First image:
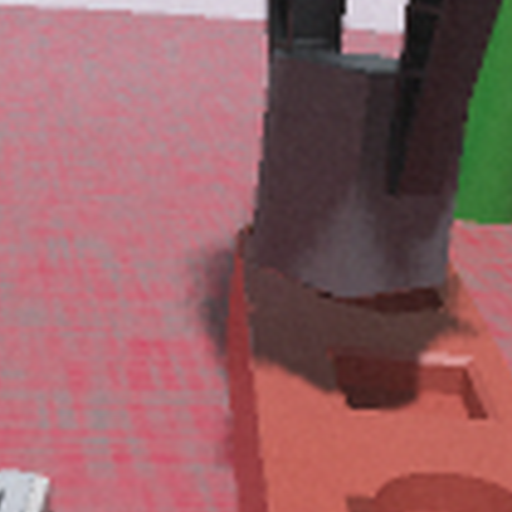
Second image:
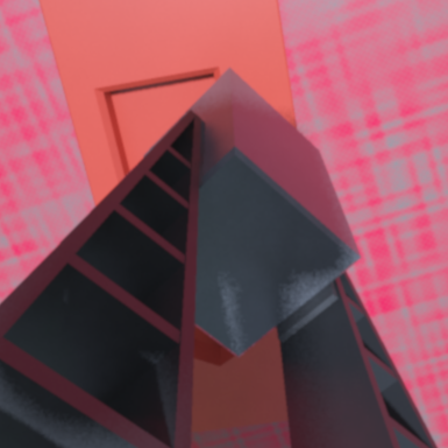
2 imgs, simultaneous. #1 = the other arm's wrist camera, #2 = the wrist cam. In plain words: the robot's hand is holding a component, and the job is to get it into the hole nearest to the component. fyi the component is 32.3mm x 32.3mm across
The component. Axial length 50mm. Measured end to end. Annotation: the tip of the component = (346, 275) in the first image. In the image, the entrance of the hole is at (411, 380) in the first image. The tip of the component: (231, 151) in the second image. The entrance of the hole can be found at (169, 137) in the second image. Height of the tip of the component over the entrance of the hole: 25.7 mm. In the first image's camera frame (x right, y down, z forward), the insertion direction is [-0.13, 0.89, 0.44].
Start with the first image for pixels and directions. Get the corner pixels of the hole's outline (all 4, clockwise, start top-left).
(335, 347), (466, 359), (493, 416), (350, 404)
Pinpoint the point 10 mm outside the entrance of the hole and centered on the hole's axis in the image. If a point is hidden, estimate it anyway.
(418, 343)
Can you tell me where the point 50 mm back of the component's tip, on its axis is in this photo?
(371, 63)
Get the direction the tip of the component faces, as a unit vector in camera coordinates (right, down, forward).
[-0.11, 0.92, 0.38]
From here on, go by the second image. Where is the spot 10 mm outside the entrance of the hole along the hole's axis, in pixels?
(165, 148)
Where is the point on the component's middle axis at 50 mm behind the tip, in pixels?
(236, 262)
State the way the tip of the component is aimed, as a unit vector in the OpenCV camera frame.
[0.00, -0.39, 0.92]
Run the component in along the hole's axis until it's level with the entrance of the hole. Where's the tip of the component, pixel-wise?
(232, 122)
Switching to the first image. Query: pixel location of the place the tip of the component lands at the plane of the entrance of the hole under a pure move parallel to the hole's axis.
(331, 376)
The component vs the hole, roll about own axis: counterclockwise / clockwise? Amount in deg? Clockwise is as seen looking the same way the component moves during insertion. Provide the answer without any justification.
Counterclockwise, 36 degrees
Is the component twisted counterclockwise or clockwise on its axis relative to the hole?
Counterclockwise
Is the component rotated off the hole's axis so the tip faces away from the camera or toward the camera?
Toward
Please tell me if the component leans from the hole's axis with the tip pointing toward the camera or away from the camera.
Toward
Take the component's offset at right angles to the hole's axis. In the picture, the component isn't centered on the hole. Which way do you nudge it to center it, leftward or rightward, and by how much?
Rightward, 19.2 mm
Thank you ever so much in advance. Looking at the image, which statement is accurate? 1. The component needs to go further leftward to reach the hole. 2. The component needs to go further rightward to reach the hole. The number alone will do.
2
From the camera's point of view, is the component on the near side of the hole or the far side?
The near side.
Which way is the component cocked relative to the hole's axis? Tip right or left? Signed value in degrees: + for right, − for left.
2
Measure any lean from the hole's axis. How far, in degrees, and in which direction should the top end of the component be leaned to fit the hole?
2° to the right
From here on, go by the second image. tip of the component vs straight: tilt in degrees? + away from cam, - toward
-4°
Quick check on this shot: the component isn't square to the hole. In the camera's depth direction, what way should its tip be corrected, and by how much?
Away from the camera, 4°
